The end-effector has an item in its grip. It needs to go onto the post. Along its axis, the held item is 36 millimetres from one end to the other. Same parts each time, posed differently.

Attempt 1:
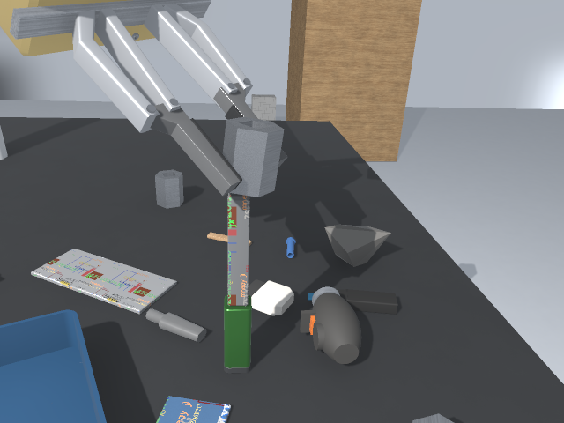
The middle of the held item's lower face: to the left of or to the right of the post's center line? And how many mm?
right, 4.4 mm
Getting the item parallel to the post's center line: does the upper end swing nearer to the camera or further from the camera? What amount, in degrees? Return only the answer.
nearer, 1.0 degrees
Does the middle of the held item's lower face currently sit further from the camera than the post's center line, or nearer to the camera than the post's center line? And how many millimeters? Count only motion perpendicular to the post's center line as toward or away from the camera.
nearer, 0.5 mm
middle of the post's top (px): [239, 192]
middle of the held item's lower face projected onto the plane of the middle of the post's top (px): [246, 193]
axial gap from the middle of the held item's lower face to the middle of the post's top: 4.2 mm

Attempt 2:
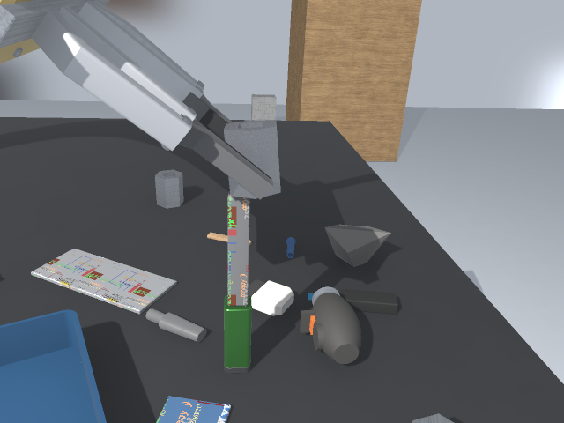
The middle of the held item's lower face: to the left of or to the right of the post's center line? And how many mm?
right, 9.5 mm
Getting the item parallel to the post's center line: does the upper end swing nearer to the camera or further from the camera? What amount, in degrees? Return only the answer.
nearer, 4.4 degrees
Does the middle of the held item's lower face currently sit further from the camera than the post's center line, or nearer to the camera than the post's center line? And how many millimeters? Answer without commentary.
nearer, 6.9 mm
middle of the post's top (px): [239, 192]
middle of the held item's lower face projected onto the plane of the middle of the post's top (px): [255, 198]
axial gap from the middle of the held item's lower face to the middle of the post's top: 5.0 mm

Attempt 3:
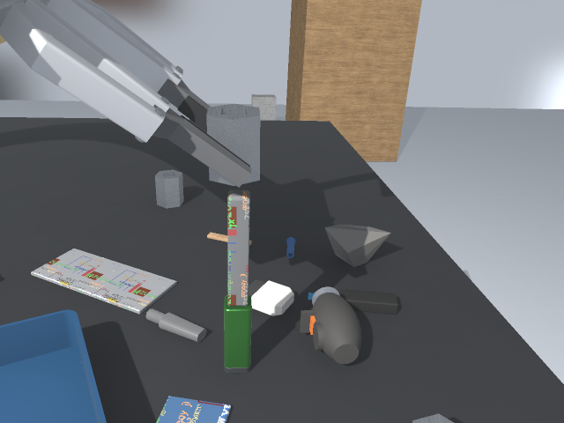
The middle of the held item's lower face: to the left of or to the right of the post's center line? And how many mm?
left, 2.4 mm
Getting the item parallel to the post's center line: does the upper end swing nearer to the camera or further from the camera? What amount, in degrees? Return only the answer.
further, 1.9 degrees
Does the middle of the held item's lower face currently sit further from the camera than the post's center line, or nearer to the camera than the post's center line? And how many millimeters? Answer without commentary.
nearer, 1.4 mm
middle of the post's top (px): [239, 192]
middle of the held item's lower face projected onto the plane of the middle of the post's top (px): [234, 193]
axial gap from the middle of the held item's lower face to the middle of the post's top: 11.5 mm
